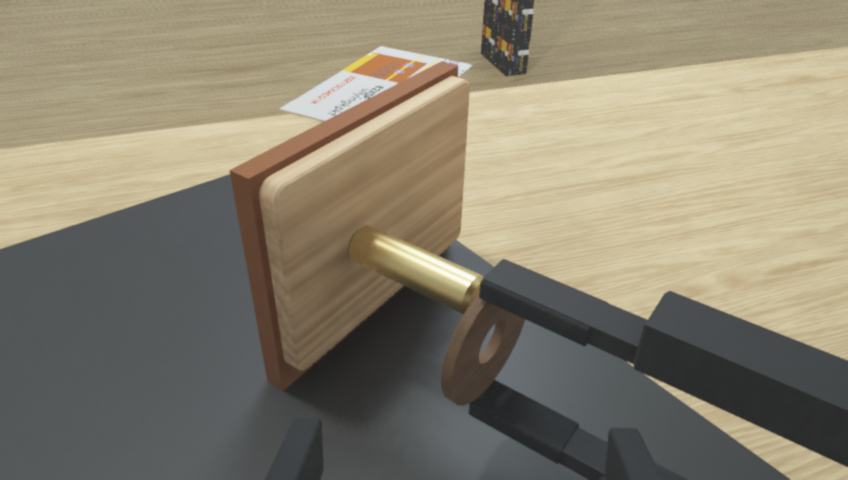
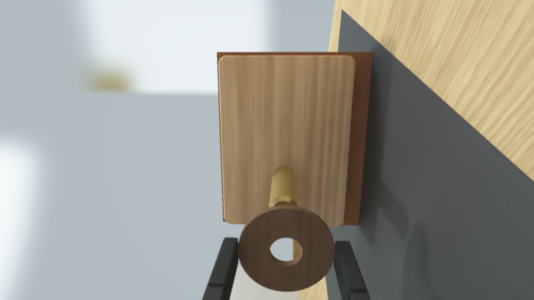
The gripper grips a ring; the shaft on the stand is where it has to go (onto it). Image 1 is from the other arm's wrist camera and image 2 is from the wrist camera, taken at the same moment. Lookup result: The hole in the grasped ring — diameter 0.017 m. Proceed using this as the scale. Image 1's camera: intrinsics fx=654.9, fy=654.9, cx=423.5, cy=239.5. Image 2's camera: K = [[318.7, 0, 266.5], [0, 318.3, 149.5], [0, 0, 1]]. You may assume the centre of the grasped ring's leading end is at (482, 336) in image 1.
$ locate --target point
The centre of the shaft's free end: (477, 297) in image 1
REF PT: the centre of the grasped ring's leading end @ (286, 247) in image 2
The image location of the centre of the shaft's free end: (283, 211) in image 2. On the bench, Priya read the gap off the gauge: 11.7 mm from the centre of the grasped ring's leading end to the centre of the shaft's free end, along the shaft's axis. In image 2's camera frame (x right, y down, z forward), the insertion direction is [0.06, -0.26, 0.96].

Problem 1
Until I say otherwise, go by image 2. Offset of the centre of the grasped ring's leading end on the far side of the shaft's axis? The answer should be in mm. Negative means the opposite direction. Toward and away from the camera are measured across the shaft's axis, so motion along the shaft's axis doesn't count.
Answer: 15.3
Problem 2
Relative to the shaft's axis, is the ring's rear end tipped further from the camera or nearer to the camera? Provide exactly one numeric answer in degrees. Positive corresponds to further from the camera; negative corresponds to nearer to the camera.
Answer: 2
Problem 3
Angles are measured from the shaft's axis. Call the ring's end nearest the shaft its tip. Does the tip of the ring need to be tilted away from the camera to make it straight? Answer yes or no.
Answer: yes
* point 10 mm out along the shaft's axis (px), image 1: (500, 307)
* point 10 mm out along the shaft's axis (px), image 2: (283, 219)
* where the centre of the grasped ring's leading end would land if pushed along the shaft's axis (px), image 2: (285, 235)
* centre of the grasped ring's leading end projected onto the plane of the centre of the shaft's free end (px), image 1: (455, 322)
